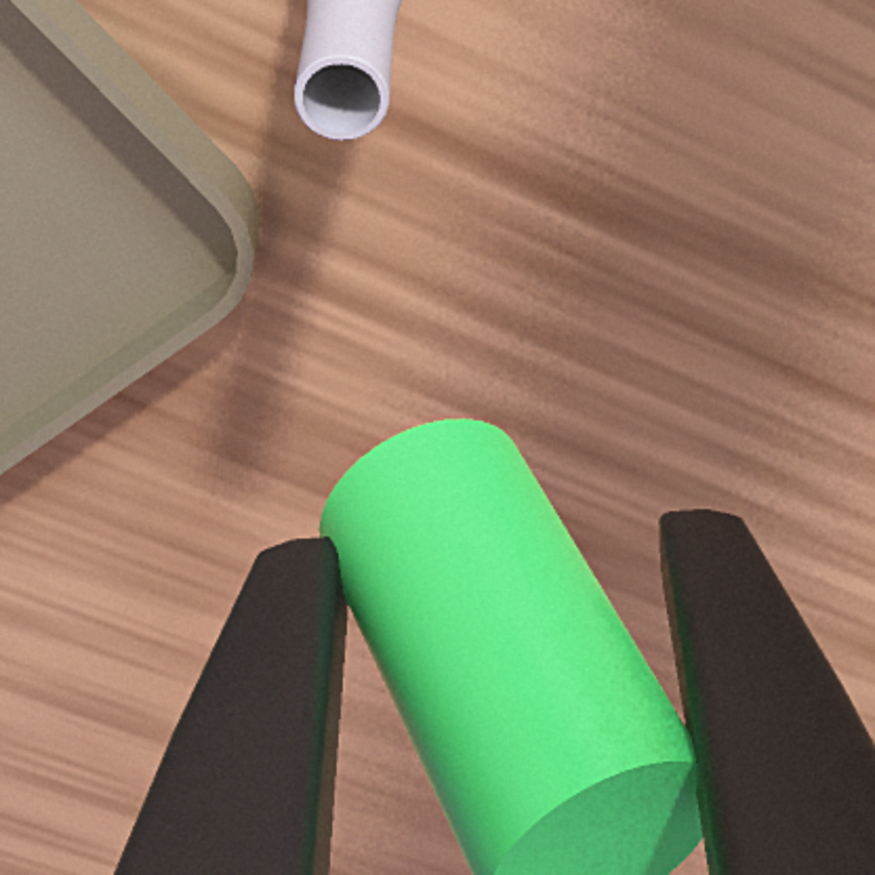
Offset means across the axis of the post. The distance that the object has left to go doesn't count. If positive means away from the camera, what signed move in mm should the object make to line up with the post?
+2 mm
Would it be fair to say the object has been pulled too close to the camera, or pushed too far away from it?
pulled
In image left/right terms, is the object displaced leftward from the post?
No
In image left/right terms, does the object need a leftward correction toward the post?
Yes
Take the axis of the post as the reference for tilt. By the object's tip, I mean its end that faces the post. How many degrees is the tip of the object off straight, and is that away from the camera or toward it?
8°, toward the camera
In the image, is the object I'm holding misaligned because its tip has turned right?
No
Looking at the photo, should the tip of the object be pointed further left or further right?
It should be pointed further right.
